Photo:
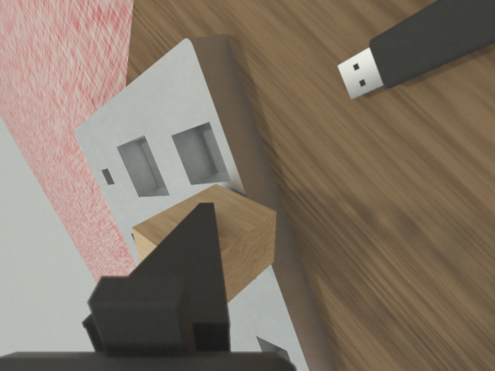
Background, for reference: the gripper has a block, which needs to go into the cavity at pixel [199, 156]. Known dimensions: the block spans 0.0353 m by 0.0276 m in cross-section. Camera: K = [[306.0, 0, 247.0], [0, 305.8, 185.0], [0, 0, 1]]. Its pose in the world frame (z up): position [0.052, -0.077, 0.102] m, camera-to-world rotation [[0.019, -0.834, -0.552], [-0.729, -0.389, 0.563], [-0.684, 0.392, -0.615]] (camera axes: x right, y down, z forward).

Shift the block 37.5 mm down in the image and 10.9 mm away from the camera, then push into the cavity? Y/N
No. That move goes the wrong way. Swing the block's back end 3° away from the camera, pivoting on its leading end. Turn it 25° counterclockwise, as seen from its back end. Shift the block 37.5 mm up in the image and 10.9 mm away from the camera. Then push it straight in.
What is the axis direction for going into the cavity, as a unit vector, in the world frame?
[0.00, 0.00, -1.00]
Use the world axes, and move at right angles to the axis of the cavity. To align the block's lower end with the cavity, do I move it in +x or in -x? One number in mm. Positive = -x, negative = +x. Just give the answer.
-20.6
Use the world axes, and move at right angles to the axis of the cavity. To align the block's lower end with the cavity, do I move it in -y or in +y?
+y
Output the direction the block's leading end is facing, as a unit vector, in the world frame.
[-0.04, 0.04, -1.00]
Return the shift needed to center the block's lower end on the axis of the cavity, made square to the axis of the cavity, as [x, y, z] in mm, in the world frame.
[20.6, 33.2, 0.0]
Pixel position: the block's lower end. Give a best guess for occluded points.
[244, 221]
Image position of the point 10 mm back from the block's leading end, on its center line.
[229, 232]
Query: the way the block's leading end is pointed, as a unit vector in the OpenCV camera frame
[0.65, -0.38, 0.66]
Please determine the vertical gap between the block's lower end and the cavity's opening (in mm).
2.2
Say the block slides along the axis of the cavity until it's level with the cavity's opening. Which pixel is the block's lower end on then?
[247, 219]
